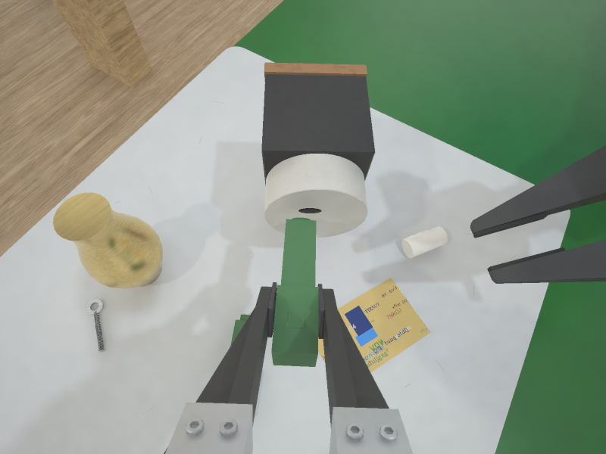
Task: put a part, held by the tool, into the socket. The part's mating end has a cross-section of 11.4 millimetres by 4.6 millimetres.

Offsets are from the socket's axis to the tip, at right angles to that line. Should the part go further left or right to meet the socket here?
right
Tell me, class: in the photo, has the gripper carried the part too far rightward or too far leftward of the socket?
It has carried it too far leftward.
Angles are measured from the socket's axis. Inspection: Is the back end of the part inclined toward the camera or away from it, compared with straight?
The back end is inclined 12° toward the camera.
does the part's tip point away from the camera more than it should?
yes
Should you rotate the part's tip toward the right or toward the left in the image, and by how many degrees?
Toward the left, 2°
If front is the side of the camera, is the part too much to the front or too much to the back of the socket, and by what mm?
Too much to the front, 3.1 mm.
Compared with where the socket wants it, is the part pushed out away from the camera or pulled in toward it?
Pulled in
